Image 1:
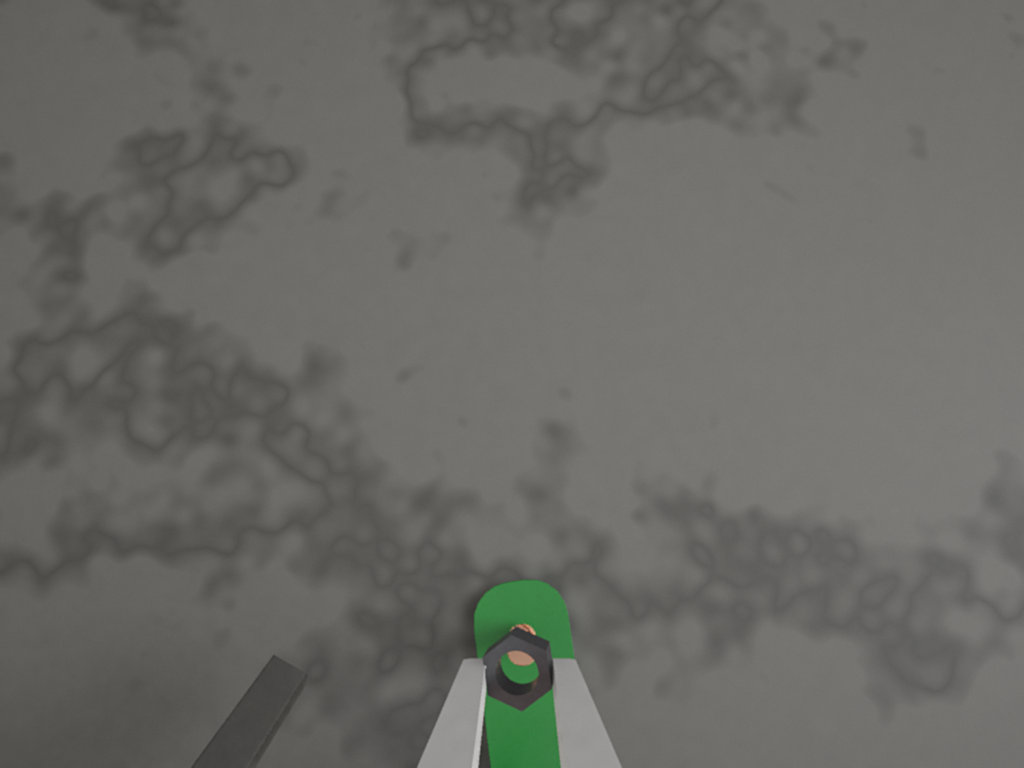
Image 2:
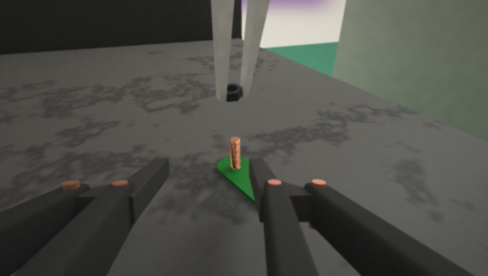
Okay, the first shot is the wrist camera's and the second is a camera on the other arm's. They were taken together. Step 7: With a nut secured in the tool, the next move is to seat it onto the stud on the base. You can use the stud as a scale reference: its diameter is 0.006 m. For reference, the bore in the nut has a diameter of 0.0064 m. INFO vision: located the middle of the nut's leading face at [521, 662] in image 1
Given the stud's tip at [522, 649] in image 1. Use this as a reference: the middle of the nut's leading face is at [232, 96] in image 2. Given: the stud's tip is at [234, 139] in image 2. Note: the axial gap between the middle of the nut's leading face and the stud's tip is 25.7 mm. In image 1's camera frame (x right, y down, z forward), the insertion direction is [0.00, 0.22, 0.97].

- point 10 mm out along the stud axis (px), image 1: [522, 656]
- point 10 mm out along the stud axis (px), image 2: [234, 123]
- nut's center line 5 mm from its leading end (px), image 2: [231, 88]
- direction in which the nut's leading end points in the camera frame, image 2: [0.04, 0.72, 0.69]
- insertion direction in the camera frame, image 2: [0.01, 0.86, 0.52]
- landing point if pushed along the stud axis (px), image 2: [233, 138]
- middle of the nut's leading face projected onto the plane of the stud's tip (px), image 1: [521, 643]

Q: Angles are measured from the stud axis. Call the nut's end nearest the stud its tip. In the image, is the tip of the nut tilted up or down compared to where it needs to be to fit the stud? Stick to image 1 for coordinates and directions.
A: up

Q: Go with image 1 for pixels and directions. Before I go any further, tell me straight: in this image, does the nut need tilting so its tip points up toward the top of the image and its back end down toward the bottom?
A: No

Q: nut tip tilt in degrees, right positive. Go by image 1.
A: 8

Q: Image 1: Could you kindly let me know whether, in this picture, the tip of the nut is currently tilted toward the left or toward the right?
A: The tip is tilted toward the right.

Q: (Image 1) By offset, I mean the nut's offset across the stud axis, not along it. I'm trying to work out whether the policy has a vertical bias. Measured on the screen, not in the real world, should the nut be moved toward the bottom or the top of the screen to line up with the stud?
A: Bottom

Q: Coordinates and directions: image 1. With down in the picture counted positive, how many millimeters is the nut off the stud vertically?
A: -1.2 mm

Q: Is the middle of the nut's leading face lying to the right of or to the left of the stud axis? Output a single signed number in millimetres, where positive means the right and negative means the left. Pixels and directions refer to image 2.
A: -0.7

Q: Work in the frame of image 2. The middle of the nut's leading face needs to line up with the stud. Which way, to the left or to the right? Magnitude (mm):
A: 0.7 mm right

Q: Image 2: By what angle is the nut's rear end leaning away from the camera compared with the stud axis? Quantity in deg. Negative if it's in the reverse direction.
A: -13
